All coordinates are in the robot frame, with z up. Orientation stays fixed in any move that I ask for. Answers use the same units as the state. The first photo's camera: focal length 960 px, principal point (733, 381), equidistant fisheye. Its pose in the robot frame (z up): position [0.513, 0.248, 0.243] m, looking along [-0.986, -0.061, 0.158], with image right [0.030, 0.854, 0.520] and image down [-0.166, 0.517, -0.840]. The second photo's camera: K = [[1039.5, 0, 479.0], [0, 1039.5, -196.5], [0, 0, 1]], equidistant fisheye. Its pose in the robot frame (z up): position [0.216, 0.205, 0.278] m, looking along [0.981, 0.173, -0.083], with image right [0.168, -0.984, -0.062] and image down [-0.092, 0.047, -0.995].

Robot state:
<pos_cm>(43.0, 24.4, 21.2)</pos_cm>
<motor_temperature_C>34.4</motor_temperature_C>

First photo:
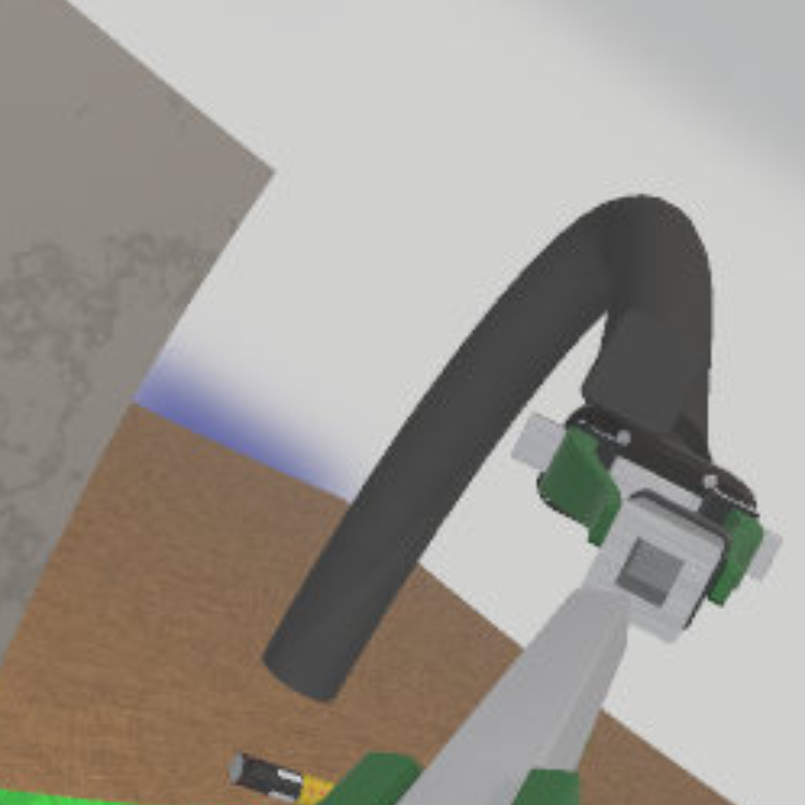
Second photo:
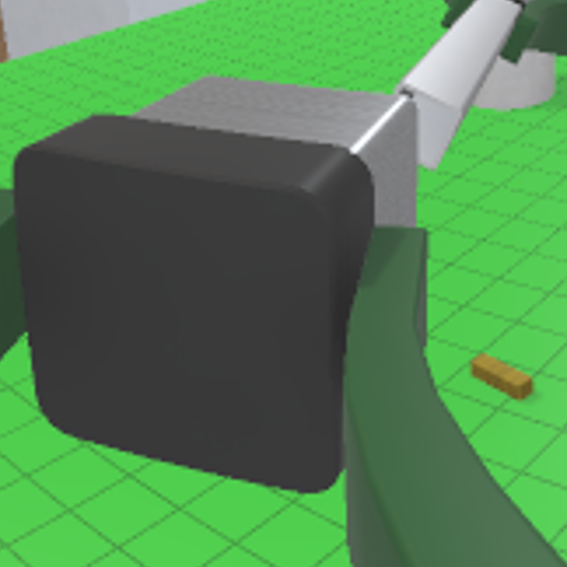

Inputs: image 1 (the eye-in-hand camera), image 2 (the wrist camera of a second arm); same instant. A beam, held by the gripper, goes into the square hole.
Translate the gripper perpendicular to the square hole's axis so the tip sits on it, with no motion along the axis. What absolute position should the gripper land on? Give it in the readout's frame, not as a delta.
(43.0, 24.6, 21.6)
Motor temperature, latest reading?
34.4 C
